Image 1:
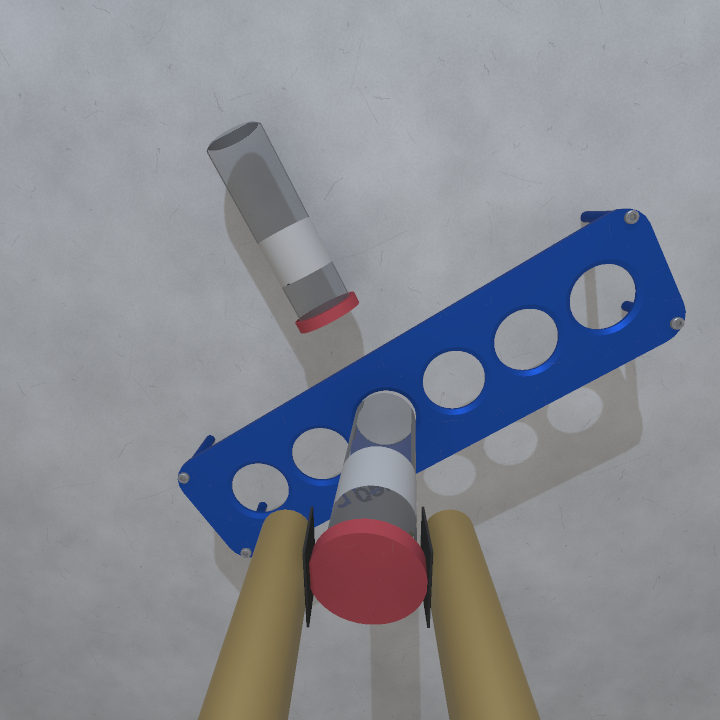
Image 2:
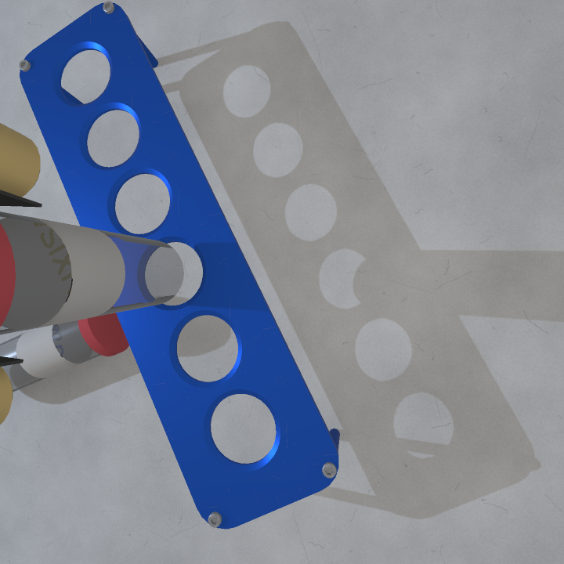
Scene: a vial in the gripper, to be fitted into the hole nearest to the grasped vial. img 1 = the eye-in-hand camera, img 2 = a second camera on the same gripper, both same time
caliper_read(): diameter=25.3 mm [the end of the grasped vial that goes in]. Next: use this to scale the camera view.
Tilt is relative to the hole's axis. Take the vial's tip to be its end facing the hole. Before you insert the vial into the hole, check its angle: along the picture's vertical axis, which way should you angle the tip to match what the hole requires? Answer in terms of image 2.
Down
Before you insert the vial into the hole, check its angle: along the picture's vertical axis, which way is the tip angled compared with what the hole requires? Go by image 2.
Up
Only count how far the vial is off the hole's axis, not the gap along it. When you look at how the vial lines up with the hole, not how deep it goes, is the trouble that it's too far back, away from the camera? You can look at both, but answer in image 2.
Yes
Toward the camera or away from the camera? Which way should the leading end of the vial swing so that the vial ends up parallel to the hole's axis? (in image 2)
toward
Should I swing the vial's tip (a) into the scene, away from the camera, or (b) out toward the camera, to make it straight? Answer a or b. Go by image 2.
b
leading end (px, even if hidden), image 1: (385, 419)
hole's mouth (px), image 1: (385, 420)
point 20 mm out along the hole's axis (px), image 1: (388, 441)
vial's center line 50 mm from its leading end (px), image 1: (376, 494)
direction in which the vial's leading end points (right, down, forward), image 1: [0.10, -0.36, 0.93]
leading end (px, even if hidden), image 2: (154, 272)
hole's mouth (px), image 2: (170, 273)
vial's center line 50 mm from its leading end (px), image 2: (60, 273)
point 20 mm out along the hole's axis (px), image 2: (143, 267)
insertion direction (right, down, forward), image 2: [0.19, 0.07, 0.98]
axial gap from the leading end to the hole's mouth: 7 mm
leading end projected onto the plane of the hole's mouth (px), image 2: (162, 274)
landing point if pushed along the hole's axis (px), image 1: (384, 412)
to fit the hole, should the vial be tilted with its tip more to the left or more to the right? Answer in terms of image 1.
left
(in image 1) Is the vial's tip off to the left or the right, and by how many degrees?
The right, 6°
